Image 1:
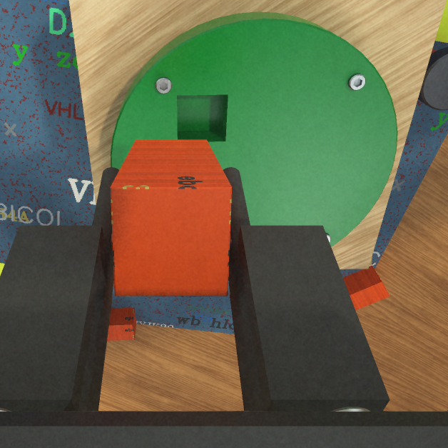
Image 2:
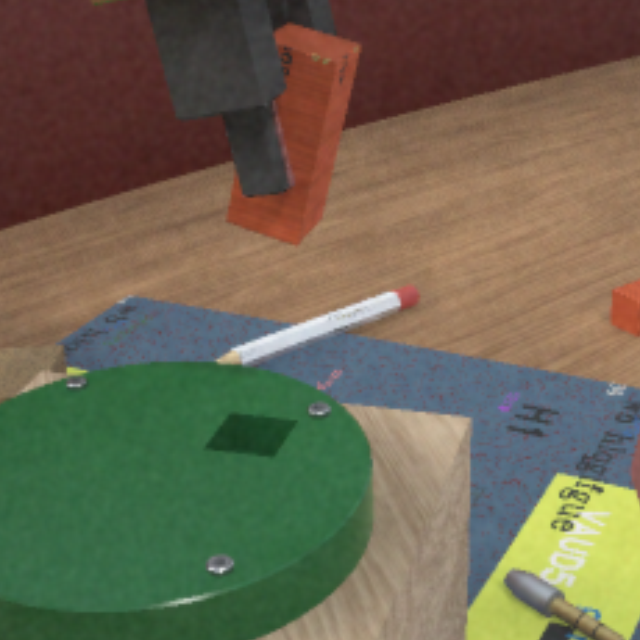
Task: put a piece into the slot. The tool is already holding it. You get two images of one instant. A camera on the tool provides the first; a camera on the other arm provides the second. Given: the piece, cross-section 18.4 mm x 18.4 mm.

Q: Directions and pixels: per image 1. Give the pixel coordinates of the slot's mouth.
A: (202, 119)
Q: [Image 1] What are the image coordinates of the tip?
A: (171, 174)
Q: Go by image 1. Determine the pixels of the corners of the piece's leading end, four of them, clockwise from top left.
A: (135, 139), (206, 139), (205, 207), (137, 207)
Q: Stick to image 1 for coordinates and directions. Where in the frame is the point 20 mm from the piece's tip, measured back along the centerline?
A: (171, 195)
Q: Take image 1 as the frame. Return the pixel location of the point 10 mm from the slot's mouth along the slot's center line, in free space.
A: (203, 129)
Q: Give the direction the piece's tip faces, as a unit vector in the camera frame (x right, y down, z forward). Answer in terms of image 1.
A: [0.00, -0.26, 0.97]
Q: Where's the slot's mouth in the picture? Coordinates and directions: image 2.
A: (251, 434)
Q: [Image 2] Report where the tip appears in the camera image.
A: (274, 221)
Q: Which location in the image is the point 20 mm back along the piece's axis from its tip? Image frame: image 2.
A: (290, 146)
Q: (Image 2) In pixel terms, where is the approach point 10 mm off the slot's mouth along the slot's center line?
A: (248, 400)
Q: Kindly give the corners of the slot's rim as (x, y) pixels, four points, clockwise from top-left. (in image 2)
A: (230, 412), (298, 420), (273, 457), (203, 448)
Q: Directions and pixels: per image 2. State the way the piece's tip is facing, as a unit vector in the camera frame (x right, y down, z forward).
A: [-0.17, 0.81, 0.56]
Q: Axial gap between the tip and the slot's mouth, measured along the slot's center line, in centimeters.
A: 5.42 cm
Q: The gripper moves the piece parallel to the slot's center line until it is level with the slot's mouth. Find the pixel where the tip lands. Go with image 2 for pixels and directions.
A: (288, 414)
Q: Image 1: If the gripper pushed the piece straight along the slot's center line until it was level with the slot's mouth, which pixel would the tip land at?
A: (171, 104)
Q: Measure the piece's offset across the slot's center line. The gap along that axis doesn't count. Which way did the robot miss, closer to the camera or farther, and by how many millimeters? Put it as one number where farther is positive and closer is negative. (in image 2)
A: +8.6 mm
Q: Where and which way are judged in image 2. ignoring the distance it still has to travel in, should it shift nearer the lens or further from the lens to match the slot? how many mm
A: nearer the lens, 8.6 mm
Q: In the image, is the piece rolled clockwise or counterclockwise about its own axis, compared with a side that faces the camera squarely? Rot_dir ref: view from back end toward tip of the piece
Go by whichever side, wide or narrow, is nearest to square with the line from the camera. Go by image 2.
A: clockwise
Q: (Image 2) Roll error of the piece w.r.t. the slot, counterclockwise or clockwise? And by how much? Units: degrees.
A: 1.1° clockwise
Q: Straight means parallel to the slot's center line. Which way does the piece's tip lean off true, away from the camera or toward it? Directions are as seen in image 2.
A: Away
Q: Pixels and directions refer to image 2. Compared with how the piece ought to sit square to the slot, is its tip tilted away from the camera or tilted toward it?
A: Away from the camera
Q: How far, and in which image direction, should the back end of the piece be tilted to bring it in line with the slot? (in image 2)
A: 14.3° to the left
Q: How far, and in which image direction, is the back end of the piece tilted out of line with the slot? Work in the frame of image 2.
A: 14.3° to the right
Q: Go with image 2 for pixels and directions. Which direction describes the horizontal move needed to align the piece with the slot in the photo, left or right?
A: Left
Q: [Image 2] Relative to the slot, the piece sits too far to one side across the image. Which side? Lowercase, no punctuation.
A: right
